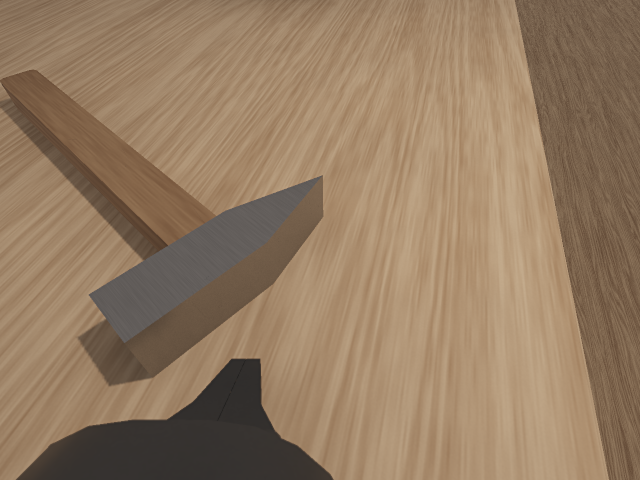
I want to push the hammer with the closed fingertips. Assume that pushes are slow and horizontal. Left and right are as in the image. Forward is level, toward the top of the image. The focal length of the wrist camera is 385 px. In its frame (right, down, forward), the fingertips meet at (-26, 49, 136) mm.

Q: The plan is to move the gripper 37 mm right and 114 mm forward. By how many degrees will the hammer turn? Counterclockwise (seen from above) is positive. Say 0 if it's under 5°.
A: 0
